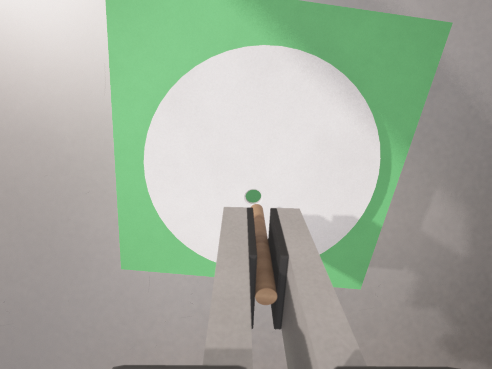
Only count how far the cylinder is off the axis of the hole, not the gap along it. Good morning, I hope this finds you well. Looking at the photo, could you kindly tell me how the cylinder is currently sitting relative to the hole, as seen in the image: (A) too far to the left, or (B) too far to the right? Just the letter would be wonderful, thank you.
B
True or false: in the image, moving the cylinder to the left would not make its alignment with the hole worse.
True
